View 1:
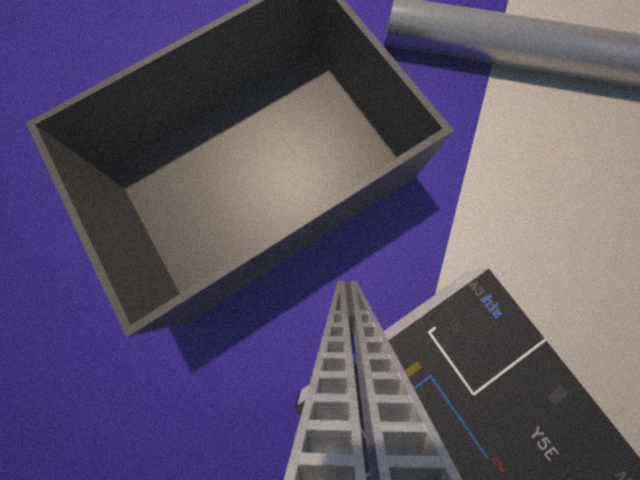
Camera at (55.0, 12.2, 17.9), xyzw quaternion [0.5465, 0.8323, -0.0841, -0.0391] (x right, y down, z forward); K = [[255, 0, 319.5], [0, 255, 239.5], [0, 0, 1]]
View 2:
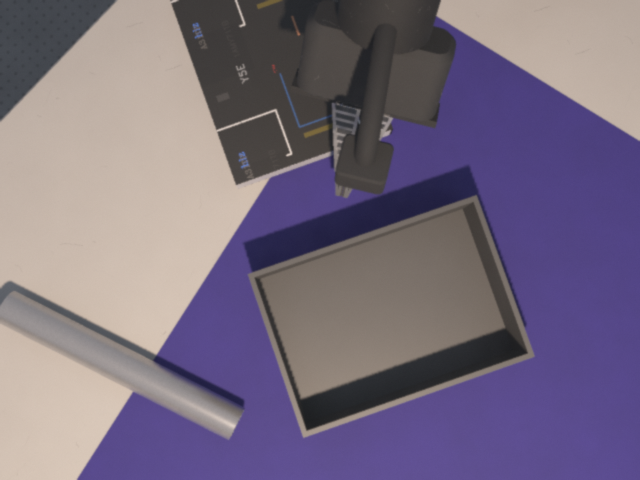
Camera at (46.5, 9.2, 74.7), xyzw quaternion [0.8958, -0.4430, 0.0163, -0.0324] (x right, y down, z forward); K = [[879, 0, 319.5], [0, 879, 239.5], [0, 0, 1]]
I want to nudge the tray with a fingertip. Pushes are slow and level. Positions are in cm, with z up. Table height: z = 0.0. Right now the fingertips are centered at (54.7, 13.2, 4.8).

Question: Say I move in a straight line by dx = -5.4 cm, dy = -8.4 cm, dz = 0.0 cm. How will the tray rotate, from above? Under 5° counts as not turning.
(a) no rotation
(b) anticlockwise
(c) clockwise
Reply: a

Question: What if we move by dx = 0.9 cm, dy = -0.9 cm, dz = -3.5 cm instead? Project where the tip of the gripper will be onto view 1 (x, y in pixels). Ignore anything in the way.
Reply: (324, 296)

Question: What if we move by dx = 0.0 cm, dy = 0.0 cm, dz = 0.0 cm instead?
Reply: (346, 289)

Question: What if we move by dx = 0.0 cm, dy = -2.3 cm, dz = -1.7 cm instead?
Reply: (308, 273)

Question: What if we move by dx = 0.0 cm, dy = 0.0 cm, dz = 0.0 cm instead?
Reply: (346, 288)

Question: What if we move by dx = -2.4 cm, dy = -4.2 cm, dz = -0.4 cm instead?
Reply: (291, 217)

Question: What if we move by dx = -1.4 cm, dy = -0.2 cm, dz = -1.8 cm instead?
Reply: (351, 264)

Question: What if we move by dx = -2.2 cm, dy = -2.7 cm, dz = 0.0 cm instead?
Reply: (314, 229)
